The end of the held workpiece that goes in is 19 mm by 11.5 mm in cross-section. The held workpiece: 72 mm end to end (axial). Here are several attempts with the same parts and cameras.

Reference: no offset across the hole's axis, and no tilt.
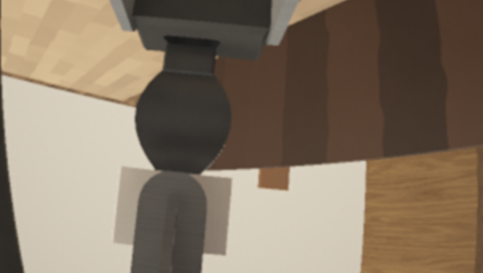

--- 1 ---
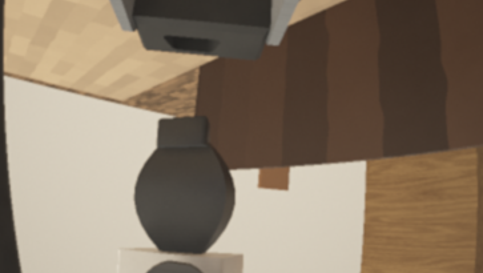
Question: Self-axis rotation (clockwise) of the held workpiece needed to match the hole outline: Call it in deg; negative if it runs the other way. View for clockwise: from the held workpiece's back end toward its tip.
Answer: 22

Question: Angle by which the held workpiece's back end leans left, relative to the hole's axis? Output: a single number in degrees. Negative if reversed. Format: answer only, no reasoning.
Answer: -3

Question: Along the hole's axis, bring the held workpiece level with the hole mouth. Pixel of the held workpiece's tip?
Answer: (196, 44)

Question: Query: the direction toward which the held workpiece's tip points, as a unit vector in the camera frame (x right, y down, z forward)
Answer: [0.03, -0.93, 0.37]

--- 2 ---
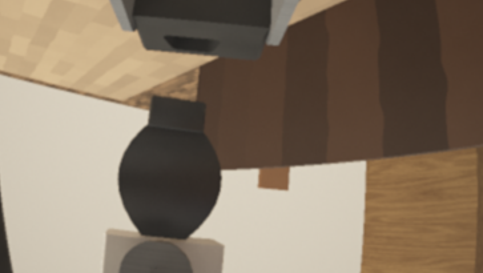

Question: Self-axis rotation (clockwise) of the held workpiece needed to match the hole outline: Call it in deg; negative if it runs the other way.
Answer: -10

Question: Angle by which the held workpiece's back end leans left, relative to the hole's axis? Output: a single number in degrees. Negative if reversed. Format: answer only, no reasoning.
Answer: 0

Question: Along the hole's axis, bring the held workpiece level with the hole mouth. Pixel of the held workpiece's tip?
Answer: (185, 37)

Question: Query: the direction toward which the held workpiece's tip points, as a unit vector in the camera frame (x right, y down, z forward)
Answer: [0.09, -0.94, 0.32]

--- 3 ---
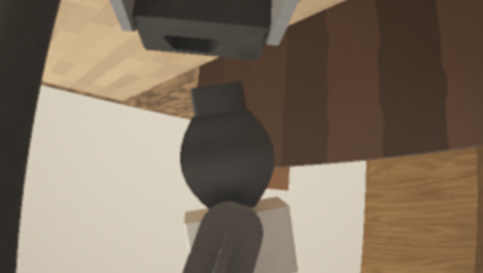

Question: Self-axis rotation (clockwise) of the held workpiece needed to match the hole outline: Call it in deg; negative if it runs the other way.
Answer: -1

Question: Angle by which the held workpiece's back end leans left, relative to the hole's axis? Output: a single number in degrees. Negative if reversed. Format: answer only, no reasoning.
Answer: -14

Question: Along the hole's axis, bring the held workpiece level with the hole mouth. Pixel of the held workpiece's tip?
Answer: (219, 47)

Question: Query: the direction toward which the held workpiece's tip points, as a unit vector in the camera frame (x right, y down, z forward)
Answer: [-0.15, -0.98, 0.13]

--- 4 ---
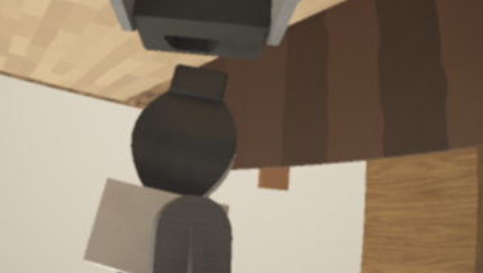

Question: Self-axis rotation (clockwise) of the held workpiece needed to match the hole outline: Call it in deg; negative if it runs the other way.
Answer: 3

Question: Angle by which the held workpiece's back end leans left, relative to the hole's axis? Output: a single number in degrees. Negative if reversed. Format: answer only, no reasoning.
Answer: 8

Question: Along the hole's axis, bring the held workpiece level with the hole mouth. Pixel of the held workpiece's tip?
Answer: (206, 41)

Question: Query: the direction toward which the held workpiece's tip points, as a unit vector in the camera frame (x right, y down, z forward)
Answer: [0.20, -0.83, 0.52]

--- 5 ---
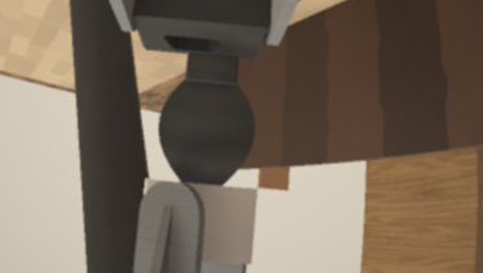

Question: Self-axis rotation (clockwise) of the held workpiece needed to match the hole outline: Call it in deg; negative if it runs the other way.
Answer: -1

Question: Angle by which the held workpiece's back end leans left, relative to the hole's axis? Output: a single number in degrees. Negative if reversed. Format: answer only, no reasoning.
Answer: 0

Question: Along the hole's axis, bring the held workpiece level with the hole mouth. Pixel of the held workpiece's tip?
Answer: (214, 46)

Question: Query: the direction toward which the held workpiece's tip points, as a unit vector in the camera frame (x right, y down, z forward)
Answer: [0.08, -0.96, 0.28]

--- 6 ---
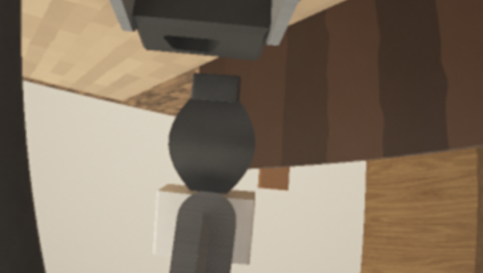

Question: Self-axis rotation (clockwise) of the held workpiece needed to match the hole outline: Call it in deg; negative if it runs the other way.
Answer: 6

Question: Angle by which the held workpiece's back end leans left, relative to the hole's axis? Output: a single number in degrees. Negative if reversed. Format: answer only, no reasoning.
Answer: -1

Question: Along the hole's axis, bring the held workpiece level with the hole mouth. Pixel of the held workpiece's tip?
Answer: (219, 57)

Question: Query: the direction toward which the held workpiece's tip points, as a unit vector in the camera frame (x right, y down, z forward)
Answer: [0.08, -0.99, 0.13]

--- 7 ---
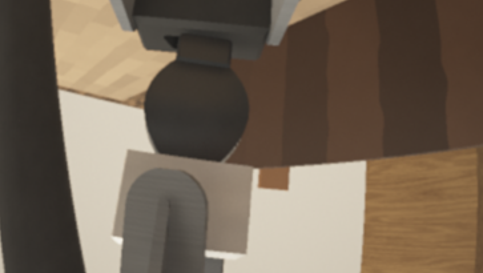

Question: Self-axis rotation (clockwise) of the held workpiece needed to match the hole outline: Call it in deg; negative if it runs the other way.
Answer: -4

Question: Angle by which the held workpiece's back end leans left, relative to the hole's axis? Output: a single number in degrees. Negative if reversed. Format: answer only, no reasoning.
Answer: 2

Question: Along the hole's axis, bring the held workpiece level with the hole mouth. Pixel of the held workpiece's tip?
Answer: (205, 38)

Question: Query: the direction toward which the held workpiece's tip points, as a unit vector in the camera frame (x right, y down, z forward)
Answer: [0.10, -0.86, 0.51]
